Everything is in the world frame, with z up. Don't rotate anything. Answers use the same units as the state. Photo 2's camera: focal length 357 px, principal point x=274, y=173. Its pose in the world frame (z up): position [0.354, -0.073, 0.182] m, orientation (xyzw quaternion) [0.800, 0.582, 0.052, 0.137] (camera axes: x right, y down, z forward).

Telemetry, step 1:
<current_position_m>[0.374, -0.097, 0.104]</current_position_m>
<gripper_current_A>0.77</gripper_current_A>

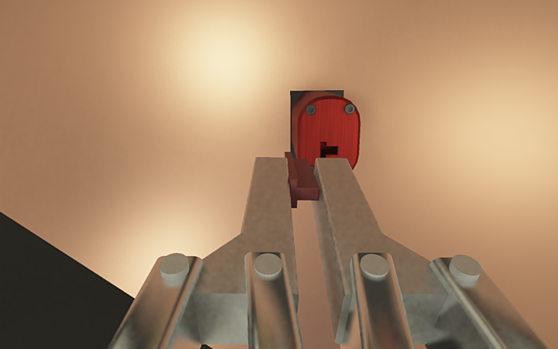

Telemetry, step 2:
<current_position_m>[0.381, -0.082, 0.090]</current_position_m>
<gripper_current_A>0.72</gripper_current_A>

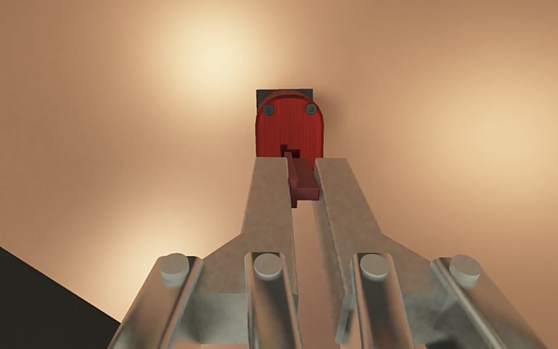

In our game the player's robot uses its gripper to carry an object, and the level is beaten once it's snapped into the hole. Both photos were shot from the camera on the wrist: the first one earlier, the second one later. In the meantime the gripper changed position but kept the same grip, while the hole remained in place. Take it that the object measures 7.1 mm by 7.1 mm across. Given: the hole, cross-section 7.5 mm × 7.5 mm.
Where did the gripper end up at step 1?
[0.374, -0.097, 0.104]

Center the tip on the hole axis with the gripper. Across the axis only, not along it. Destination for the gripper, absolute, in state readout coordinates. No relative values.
[0.385, -0.083, 0.090]
